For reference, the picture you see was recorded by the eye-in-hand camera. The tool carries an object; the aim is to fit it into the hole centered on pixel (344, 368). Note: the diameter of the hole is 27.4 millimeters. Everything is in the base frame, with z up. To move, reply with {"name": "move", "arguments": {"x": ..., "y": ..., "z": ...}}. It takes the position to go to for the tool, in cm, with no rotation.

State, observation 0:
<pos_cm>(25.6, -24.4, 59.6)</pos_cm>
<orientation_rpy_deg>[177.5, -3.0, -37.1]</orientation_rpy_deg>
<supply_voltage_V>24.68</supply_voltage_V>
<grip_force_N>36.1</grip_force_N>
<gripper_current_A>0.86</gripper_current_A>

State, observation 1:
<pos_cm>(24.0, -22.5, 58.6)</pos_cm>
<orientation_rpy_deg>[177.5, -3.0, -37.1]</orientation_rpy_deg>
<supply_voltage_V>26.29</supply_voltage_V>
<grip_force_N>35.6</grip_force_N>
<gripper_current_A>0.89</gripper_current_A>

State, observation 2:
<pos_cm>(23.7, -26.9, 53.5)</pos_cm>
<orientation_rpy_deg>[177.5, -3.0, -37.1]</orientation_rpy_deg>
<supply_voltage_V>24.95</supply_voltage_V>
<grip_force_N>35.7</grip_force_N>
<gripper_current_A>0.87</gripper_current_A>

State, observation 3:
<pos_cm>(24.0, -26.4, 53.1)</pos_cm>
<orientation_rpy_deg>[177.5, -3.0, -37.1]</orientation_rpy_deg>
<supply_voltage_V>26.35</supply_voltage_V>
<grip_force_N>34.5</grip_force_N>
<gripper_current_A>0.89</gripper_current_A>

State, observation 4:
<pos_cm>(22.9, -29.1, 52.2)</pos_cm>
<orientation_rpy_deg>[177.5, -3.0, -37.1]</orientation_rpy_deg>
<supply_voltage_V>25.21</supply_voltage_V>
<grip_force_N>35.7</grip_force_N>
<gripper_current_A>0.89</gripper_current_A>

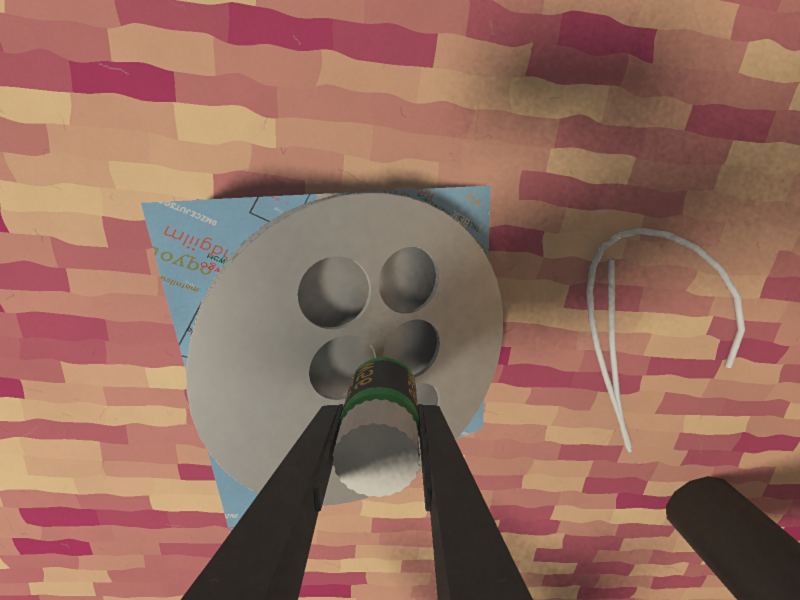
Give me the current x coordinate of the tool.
22.9
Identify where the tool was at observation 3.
(24.0, -26.4, 53.1)
